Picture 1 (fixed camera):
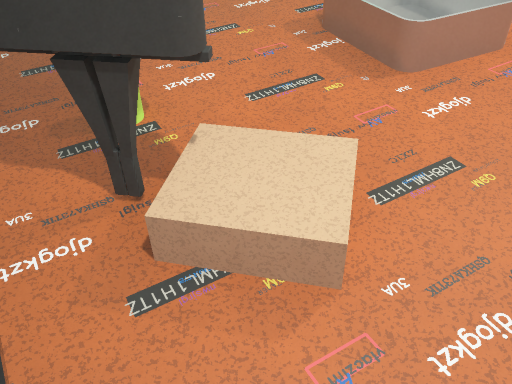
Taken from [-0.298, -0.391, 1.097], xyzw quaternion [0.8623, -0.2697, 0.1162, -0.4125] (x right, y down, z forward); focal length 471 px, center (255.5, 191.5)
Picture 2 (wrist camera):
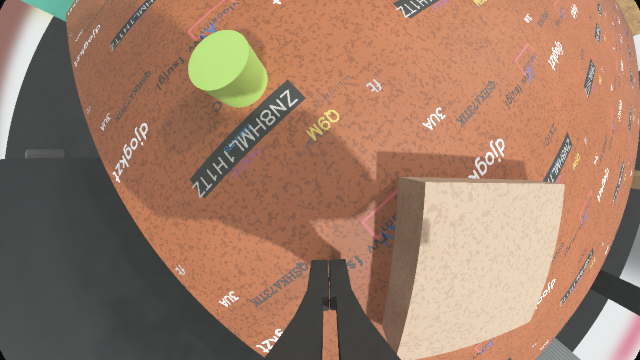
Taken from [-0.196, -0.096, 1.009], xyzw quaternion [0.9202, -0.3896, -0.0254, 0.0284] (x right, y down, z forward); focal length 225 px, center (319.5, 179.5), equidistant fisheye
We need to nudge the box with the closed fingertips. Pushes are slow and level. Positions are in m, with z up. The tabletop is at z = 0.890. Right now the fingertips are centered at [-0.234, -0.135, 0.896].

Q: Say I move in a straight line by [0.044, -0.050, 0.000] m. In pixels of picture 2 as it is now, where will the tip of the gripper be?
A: [439, 263]

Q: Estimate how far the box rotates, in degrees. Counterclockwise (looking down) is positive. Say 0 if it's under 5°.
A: 0

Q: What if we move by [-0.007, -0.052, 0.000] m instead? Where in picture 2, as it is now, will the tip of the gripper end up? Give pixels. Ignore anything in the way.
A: [380, 320]
